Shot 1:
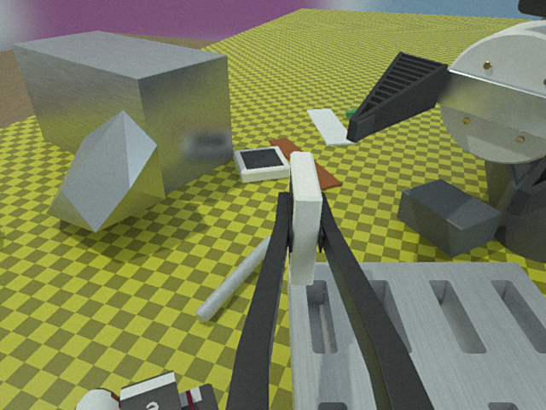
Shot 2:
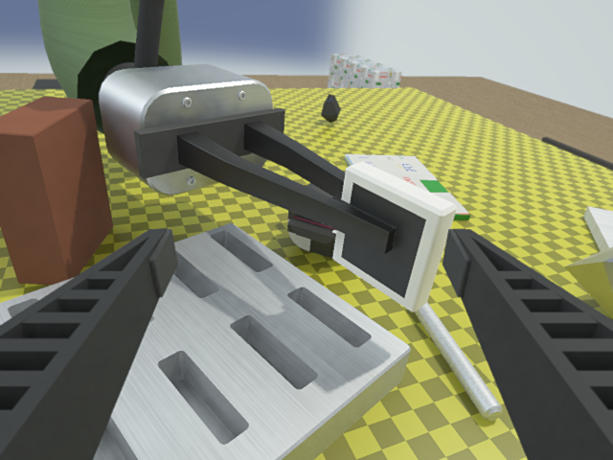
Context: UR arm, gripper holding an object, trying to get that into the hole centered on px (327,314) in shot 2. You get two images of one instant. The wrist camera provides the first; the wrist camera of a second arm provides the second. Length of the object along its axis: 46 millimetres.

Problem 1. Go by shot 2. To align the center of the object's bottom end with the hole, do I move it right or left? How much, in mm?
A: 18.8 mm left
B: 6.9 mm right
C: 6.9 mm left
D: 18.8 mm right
A
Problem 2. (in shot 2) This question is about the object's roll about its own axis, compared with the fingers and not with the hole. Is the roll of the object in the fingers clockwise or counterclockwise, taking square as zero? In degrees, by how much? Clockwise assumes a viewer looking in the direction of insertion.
0°
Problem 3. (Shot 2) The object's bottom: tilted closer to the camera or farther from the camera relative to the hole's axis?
farther
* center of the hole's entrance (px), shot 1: (320, 313)
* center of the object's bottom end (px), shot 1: (298, 255)
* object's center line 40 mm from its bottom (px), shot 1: (304, 184)
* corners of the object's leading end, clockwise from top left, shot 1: (288, 230), (303, 230), (309, 285), (292, 285)
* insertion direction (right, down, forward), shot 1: [0.00, 0.84, 0.54]
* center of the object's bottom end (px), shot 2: (376, 281)
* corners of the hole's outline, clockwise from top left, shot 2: (285, 294), (302, 285), (373, 336), (356, 349)
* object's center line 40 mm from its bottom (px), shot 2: (395, 198)
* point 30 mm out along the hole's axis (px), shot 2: (335, 260)
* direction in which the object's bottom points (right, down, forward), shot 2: [-0.09, 0.84, 0.54]
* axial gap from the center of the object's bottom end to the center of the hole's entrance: 23.7 mm
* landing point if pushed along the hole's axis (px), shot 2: (368, 322)
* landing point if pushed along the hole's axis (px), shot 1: (296, 289)
